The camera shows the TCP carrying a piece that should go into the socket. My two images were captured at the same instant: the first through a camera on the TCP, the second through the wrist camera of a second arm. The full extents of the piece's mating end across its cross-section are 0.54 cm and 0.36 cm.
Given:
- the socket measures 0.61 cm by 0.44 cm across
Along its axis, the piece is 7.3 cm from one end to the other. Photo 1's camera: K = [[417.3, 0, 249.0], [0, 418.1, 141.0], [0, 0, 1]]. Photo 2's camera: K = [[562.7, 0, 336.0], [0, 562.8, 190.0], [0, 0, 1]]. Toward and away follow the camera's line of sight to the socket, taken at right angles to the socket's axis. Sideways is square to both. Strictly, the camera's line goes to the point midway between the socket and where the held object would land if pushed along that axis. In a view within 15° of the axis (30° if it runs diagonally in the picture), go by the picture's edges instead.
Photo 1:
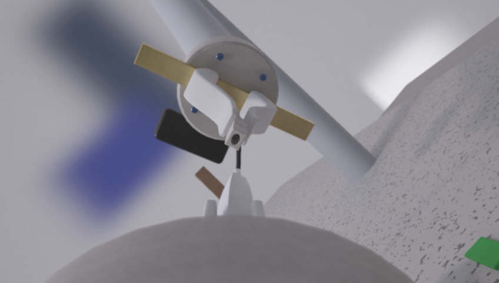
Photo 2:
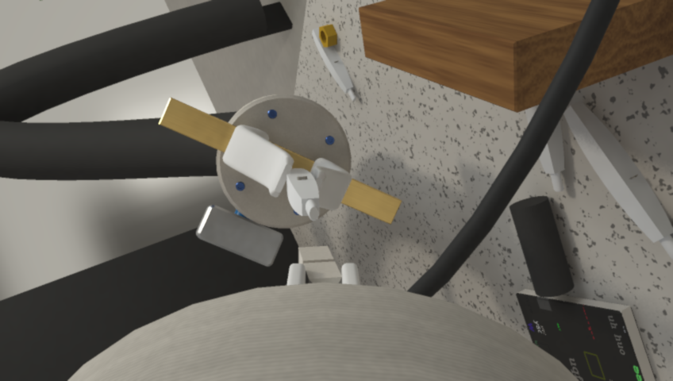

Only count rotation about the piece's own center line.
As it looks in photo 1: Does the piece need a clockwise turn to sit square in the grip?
no
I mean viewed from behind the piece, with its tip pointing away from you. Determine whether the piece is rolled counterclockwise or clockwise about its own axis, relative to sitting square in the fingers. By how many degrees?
clockwise, 27°
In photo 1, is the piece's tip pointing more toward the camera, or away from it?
away
